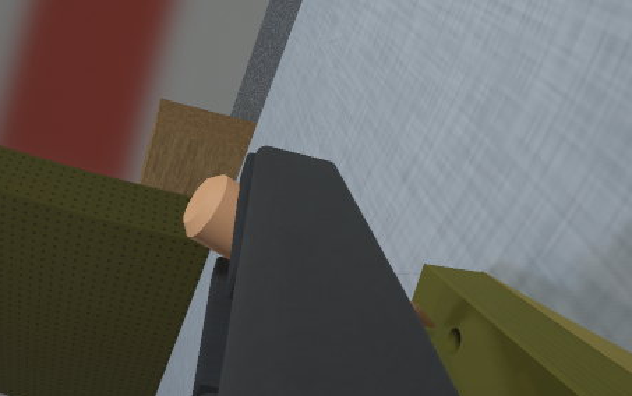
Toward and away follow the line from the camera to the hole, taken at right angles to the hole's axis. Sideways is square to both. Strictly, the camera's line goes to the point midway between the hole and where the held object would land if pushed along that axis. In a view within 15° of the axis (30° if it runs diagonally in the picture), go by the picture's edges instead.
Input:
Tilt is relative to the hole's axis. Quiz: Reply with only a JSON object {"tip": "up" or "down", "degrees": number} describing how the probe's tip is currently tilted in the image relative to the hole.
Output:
{"tip": "down", "degrees": 13}
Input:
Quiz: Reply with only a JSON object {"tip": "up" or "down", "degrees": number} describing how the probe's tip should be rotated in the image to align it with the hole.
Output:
{"tip": "up", "degrees": 13}
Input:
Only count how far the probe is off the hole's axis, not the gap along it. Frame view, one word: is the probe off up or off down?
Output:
up
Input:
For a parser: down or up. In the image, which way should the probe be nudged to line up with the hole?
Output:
down
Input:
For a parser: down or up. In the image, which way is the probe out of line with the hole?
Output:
up
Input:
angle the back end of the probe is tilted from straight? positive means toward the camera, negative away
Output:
+18°
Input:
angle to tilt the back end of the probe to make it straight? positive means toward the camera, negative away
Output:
-18°
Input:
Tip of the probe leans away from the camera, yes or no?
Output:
Yes
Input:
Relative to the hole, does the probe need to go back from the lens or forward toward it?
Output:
Forward toward the lens, 7 mm.
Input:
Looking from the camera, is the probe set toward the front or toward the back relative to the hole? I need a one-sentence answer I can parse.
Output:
It is set toward the back.
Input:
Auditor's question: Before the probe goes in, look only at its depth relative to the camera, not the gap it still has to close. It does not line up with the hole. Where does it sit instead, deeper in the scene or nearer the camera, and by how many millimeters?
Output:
Deeper in the scene, 7 mm
